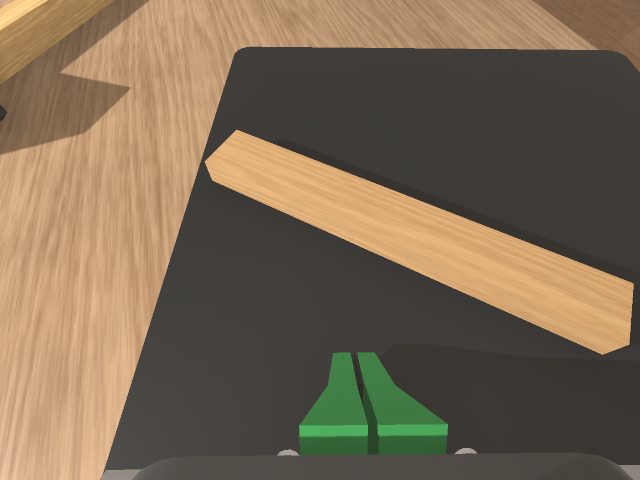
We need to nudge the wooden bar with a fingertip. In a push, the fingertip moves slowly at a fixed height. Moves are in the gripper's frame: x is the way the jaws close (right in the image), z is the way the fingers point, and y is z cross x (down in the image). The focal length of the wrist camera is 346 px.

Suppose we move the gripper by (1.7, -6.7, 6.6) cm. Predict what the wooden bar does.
It slides, and turns clockwise by about 20° (seen from above).
